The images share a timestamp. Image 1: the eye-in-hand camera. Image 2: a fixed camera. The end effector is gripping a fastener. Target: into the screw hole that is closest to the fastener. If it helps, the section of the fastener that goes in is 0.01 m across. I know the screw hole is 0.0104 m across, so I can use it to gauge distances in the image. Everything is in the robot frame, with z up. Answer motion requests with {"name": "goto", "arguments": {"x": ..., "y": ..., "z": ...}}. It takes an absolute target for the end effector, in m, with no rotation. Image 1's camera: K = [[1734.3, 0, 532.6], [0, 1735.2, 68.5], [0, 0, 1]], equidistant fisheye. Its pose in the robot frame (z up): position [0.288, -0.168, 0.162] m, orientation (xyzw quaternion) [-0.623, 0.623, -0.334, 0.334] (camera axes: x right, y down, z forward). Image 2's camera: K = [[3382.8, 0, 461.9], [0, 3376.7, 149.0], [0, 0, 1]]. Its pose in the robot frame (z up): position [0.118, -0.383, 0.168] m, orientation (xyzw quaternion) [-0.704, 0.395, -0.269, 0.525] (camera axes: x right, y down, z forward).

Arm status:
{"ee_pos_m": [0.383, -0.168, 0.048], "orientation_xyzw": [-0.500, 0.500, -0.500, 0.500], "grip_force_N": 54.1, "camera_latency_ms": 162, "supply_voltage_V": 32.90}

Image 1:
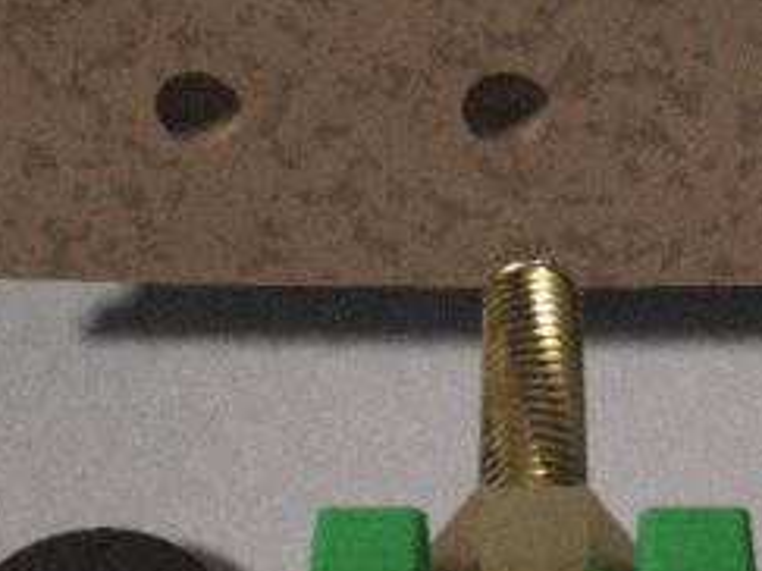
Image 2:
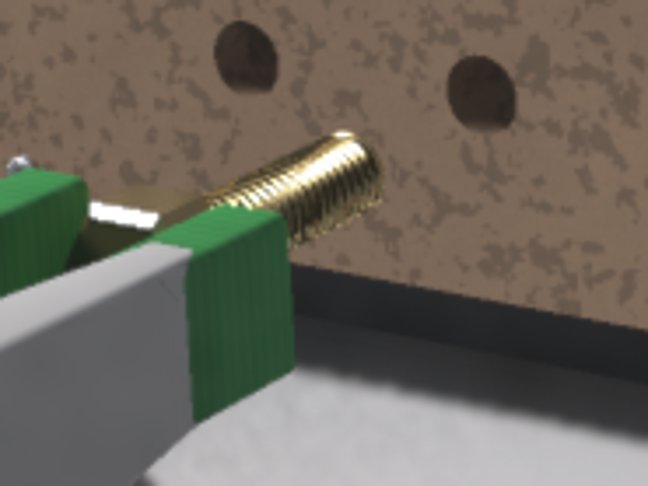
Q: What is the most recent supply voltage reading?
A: 32.90 V
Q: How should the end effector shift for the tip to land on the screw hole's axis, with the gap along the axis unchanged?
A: {"name": "goto", "arguments": {"x": 0.383, "y": -0.165, "z": 0.048}}
